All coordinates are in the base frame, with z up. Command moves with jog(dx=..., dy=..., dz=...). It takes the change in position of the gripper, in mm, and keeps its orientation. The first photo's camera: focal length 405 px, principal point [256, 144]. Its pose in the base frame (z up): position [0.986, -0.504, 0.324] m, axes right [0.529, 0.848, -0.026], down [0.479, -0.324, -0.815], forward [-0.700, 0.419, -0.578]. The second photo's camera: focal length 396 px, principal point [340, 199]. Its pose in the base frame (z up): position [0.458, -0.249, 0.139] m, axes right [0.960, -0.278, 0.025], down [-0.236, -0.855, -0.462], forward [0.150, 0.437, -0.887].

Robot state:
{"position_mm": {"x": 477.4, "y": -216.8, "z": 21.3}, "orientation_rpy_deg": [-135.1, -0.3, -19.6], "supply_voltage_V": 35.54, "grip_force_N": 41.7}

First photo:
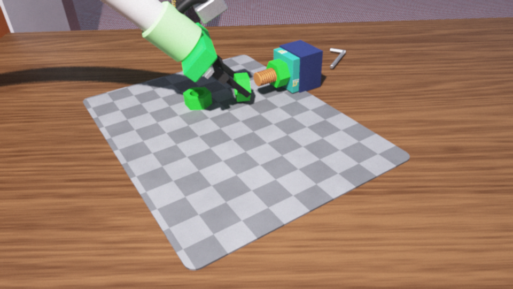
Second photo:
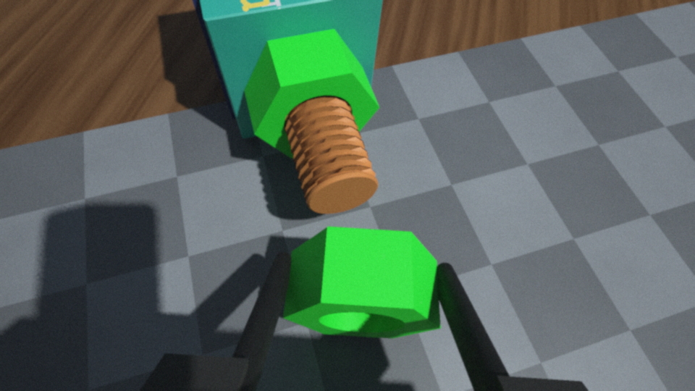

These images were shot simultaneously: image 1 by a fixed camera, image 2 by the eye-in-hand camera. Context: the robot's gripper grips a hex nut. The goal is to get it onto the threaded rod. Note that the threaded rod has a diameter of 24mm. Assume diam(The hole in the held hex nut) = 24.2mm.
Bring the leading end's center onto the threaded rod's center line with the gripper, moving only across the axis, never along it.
jog(dx=-1.6, dy=0.0, dz=6.9)
